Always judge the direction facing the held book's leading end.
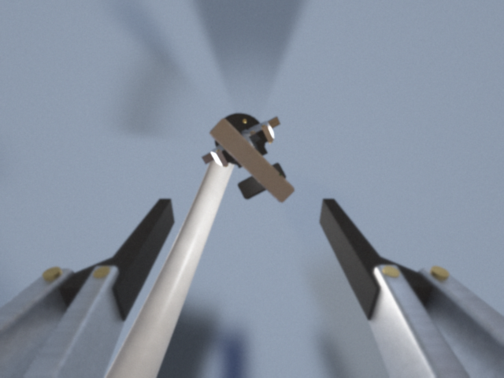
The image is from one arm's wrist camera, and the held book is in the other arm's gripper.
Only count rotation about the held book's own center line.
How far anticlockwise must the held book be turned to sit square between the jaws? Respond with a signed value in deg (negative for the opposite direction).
-18
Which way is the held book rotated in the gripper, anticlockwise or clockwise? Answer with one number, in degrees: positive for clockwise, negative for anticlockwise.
-18
